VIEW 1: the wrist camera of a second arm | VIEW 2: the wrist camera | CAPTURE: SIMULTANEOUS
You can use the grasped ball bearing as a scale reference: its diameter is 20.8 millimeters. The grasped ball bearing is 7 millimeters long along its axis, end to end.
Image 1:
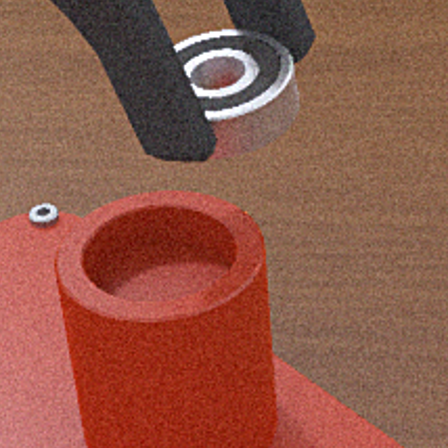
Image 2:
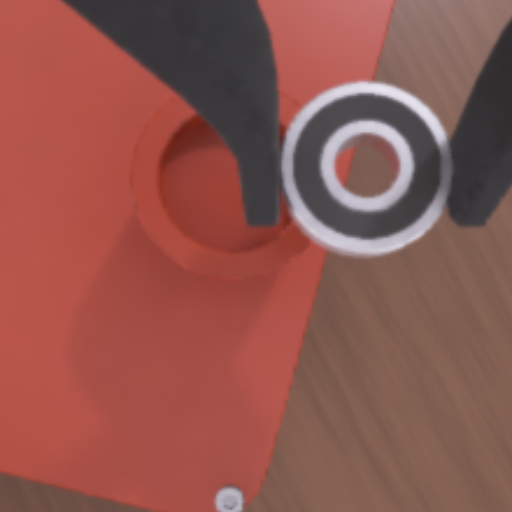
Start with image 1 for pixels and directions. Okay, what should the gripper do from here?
Swing the grasped ball bearing's tail end 5° right and 3° away from the camera, pivoting on its lower end. Shift the grasped ball bearing 1.1 cm left and 1.1 cm toward the camera. Then push it straight in.
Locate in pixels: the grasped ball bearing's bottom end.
[225, 112]
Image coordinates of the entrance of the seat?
[159, 251]
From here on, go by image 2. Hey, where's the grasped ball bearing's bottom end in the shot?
[361, 176]
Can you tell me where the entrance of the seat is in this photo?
[233, 177]
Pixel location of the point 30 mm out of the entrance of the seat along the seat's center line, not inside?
[241, 134]
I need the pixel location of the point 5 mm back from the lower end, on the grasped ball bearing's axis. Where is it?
[365, 168]
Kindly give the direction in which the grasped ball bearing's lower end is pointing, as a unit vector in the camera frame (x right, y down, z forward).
[0.00, 0.14, 0.99]
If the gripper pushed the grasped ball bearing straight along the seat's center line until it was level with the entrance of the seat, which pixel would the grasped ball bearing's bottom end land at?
[341, 190]
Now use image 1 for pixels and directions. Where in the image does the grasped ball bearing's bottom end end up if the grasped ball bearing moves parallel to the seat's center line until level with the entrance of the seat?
[232, 196]
